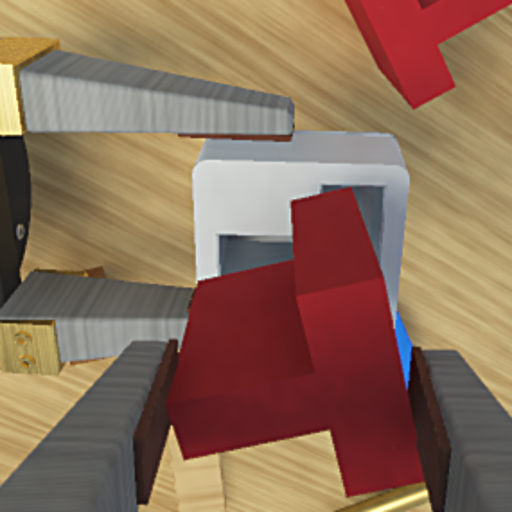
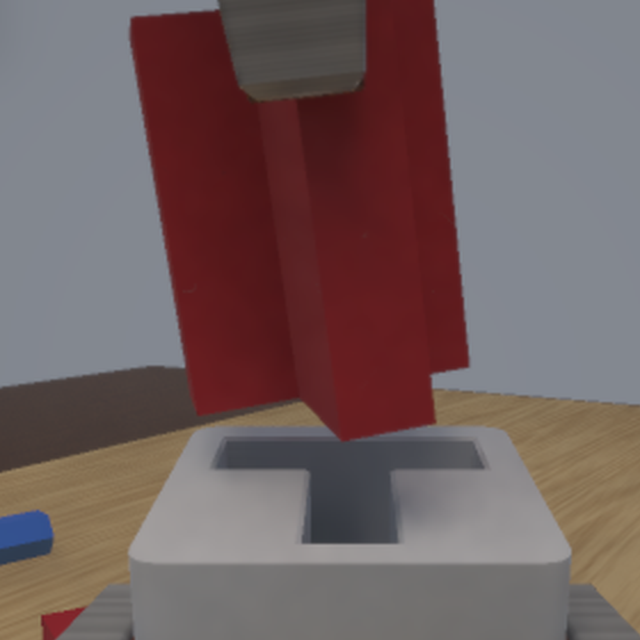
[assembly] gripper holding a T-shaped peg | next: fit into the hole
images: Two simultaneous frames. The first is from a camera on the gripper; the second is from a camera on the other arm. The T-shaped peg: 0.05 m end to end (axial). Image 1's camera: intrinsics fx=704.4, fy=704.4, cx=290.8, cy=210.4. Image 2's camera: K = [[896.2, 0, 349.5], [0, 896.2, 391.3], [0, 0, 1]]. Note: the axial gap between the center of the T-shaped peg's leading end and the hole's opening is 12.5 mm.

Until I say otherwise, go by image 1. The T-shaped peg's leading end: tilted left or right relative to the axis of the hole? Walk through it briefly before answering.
Leading end at (285, 283)
30 mm back along its center line: (287, 348)
If it were straight, that would be at (281, 365)
The difference has a component of 5.8 px right
At about 5.28 px/mm, that's 5.8 / 5.28 = 1.1 mm
Its tail end leans asin(1.1 / 30) = 2° that way, so its leading end points left
Answer: left
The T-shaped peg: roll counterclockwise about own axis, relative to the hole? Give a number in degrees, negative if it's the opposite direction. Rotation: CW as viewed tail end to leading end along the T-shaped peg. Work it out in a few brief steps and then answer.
Across its leading end, its midline runs from (204, 301) to (368, 265)
Matched to the hole, that would run from (201, 282) to (369, 284)
So it's rolled about 14° counterclockwise
Answer: 14
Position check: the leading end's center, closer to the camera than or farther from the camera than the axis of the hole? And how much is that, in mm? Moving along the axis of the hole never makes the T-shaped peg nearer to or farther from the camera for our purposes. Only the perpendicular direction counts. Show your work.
Image 1: leading end at (285, 283), hole at (298, 258)
Image 2: leading end at (348, 398), hole at (350, 481)
Let g be the gap along the axis, d the offset away from image 1's camera, and s the offset to the right in image 1
s ≈ -2.8 mm
In image 1 it looks 5.8 mm out along the axis: 0.49 g + 0.87 d + 0.01 s = 5.8
In image 2 it looks 10.7 mm out along the axis: 0.93 g + 0.36 s = 10.7
Solving: g = 12.6 mm, d = -0.4 mm
Answer: 0.4 mm closer
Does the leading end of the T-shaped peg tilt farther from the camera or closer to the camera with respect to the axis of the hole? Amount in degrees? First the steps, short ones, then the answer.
Leading end at (285, 283)
30 mm back along its center line: (287, 348)
If it were straight, that would be at (281, 365)
The difference has a component of 16.2 px closer to the camera
At about 4.31 px/mm, that's 16.2 / 4.31 = 3.8 mm
Its tail end leans asin(3.8 / 30) = 7° that way, so its leading end points farther from the camera
Answer: 7° farther
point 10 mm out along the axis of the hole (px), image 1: (298, 279)
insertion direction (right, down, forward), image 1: [0.02, -0.43, 0.90]
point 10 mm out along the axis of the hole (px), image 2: (350, 411)
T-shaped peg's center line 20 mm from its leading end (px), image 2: (328, 245)
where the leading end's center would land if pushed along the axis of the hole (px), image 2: (348, 488)
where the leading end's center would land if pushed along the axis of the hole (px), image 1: (287, 257)
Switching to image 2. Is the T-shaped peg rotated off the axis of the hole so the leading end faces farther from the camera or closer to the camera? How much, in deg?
2° closer
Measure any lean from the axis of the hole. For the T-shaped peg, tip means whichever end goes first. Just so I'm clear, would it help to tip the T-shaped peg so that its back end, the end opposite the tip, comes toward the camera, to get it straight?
Yes
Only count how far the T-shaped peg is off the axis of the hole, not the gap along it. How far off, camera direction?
2.8 mm too close to the camera.
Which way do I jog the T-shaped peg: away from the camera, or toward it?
away
